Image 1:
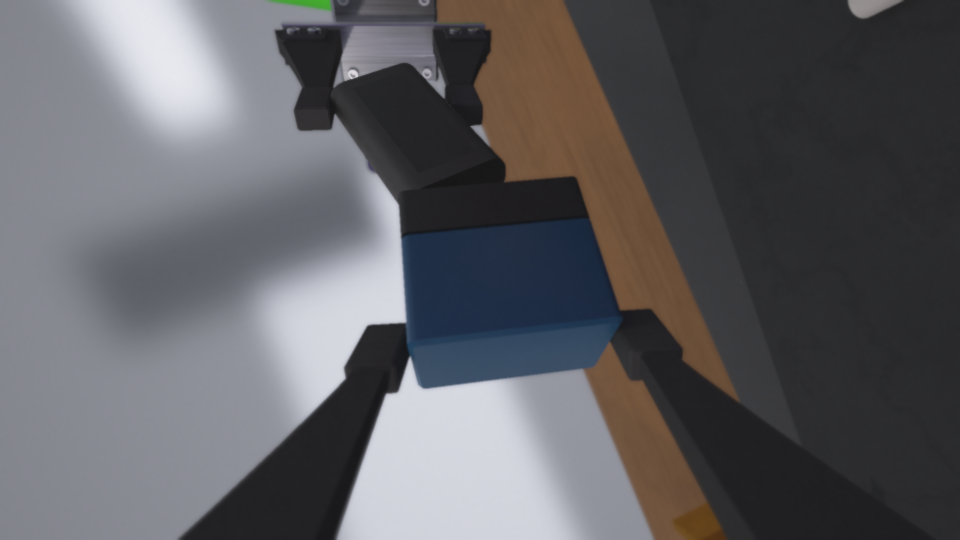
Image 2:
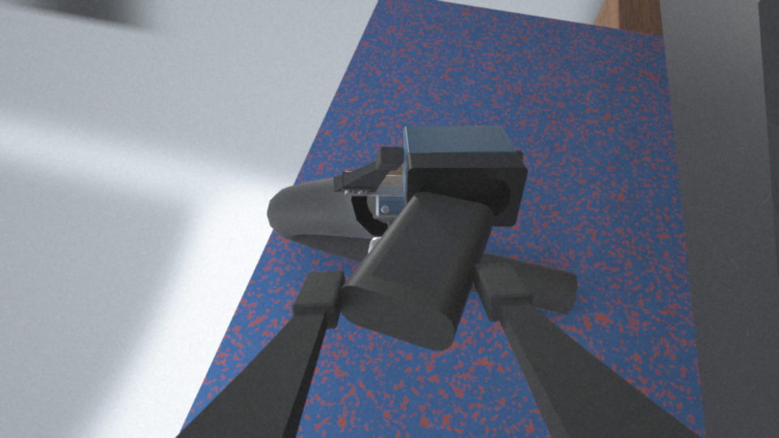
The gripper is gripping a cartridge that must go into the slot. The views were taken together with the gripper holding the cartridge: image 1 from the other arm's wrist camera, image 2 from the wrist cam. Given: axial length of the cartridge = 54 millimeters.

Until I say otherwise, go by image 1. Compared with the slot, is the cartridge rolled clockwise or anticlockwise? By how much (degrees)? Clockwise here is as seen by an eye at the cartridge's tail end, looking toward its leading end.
clockwise, 0.8°
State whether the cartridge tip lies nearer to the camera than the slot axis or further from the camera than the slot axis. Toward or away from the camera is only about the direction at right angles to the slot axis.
nearer
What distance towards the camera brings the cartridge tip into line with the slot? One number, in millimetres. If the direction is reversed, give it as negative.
-1
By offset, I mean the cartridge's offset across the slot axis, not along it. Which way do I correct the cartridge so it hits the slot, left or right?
right
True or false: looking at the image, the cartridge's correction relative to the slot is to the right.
True
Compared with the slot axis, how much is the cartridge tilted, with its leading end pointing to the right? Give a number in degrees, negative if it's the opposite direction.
23.3
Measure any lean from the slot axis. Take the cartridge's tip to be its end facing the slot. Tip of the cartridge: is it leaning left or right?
Right.
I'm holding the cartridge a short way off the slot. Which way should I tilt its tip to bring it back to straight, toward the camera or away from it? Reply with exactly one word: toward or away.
away
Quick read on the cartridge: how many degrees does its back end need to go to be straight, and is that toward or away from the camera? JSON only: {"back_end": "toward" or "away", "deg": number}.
{"back_end": "toward", "deg": 2.4}
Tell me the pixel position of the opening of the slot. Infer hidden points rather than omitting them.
(487, 218)
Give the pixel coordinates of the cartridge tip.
(458, 192)
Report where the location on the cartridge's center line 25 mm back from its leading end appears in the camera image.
(416, 140)
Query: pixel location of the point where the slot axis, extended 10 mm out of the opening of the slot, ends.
(482, 188)
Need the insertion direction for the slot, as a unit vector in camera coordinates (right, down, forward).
[0.14, 0.84, -0.52]
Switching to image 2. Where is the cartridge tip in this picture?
(450, 214)
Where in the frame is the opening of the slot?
(464, 199)
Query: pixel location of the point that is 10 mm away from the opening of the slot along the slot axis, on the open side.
(469, 214)
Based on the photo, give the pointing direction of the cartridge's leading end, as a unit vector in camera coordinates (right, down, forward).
[0.37, -0.48, 0.80]
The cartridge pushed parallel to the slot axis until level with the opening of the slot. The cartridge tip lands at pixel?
(447, 199)
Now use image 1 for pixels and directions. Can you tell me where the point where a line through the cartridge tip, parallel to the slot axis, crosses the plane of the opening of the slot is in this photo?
(462, 220)
